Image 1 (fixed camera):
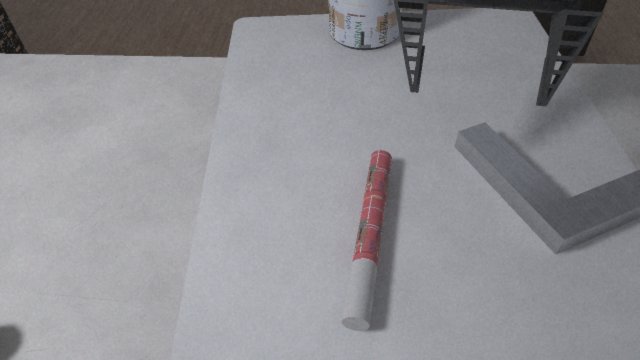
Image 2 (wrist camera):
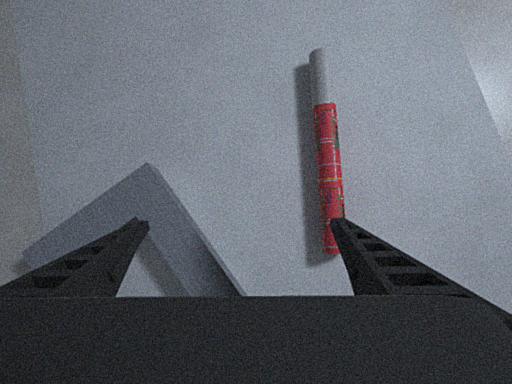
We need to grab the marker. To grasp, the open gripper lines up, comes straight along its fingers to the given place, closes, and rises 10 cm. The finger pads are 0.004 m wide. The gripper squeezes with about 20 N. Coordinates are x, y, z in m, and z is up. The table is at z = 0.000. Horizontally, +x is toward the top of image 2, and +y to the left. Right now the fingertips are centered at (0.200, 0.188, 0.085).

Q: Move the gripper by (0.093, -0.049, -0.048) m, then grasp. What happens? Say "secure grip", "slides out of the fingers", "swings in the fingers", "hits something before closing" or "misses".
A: misses

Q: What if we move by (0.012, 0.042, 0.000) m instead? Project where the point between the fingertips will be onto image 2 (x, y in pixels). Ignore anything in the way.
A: (132, 193)

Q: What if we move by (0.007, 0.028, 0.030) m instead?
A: (132, 195)

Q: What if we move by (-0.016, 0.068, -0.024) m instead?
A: (100, 257)

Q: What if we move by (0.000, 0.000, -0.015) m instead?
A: (241, 224)
